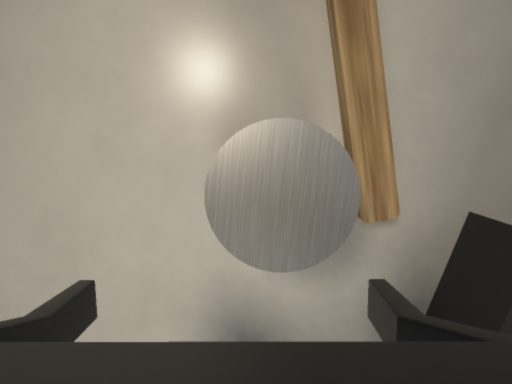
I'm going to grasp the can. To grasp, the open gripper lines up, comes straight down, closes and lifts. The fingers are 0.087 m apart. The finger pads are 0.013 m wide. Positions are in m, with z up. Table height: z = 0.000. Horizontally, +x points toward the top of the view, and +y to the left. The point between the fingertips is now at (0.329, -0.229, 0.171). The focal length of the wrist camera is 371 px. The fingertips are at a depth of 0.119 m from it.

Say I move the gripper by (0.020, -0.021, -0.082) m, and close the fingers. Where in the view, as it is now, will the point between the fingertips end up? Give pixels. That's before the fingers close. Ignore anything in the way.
(283, 199)

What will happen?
It's held firmly, and lifts cleanly.

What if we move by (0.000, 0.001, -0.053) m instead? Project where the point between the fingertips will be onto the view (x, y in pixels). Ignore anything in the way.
(238, 251)

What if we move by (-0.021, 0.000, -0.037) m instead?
(238, 308)
